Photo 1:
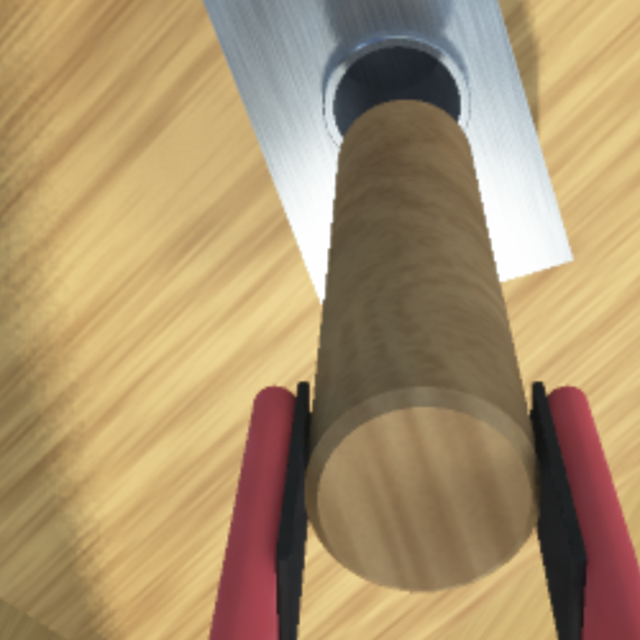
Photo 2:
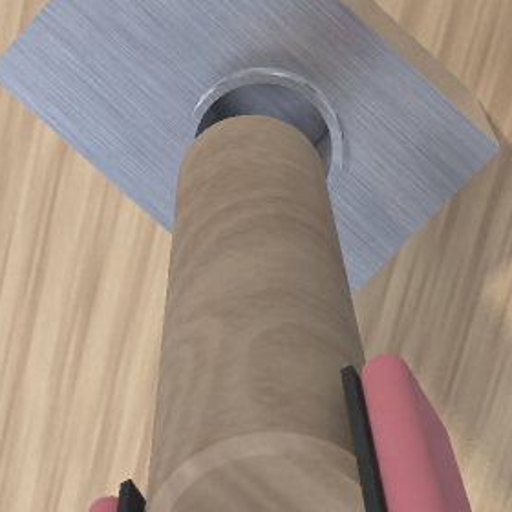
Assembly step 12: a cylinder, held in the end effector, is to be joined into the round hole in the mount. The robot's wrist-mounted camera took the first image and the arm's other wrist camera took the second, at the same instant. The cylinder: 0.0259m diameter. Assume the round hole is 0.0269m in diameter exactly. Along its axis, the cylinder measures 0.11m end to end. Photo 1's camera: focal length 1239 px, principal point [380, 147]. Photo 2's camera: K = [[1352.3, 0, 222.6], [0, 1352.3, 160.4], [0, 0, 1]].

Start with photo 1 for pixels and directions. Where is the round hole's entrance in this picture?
[397, 107]

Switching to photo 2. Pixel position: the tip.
[251, 182]

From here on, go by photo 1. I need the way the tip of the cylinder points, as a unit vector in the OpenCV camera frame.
[0.00, -0.32, 0.95]

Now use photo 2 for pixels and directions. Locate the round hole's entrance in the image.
[262, 150]

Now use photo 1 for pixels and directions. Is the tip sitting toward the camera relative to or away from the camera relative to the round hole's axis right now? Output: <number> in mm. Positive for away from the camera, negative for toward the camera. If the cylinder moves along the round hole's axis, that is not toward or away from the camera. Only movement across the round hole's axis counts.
1.1

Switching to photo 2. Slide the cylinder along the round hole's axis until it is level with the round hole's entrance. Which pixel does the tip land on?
[258, 147]

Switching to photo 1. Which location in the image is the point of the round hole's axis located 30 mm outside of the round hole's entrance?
[404, 167]

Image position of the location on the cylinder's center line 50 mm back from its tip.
[411, 270]

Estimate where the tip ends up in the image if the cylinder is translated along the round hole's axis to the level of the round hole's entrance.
[398, 112]

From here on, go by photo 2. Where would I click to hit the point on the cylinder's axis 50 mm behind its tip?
[258, 301]

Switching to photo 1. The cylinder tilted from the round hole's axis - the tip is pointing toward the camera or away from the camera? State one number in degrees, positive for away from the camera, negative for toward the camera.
6

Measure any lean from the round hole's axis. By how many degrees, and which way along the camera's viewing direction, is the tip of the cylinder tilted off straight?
6° away from the camera

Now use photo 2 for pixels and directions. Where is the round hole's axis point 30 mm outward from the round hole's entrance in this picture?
[254, 194]

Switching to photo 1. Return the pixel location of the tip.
[405, 162]

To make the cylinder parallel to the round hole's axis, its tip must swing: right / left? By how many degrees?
left, 1 degree

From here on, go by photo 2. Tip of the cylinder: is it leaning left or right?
Left.

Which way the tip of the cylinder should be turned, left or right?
It should be turned to the right.
